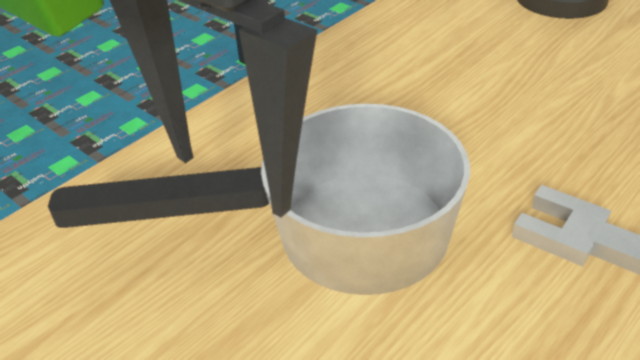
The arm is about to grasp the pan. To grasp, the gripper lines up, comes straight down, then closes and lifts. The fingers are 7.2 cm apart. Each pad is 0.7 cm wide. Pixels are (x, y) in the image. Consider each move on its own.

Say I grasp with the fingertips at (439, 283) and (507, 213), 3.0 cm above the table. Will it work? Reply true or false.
false

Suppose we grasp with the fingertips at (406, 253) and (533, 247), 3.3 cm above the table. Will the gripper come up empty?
Yes

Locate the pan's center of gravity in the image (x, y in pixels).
(350, 206)
